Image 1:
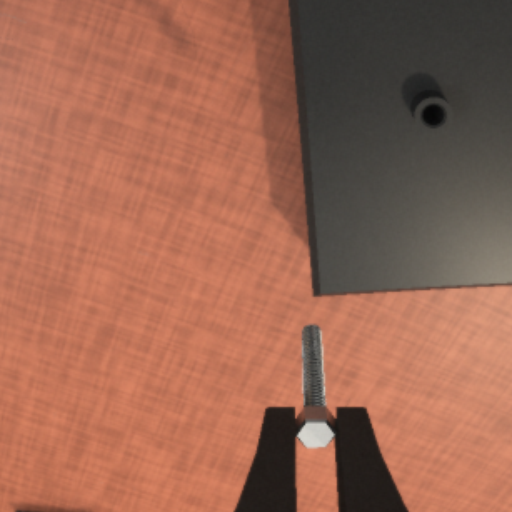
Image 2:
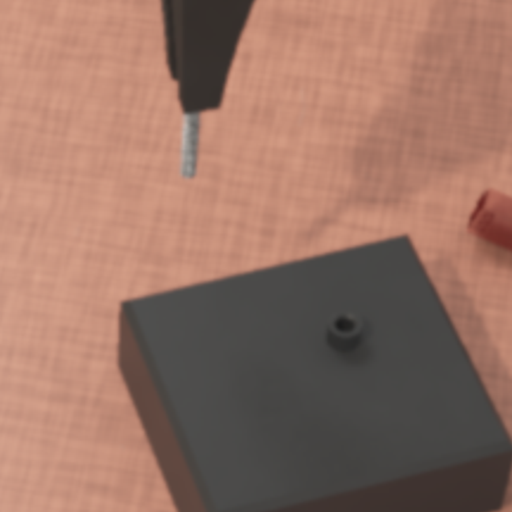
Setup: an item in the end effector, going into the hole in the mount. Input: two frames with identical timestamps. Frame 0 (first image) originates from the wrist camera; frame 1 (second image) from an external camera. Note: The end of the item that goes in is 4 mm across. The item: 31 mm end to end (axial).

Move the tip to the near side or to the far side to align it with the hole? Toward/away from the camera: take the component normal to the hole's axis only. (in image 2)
near side
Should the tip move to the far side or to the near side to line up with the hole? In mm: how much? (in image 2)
near side, 13.7 mm
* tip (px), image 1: (311,331)
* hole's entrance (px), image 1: (433,115)
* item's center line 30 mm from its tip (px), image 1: (315,430)
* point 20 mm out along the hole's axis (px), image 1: (450,146)
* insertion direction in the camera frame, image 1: [0.00, -0.62, 0.78]
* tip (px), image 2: (188,173)
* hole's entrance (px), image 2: (345,323)
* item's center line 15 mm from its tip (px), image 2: (191,129)
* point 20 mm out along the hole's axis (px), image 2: (353,269)
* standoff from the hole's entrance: 33.0 mm
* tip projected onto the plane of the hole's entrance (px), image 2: (182,265)
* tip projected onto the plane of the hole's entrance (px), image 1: (308,254)
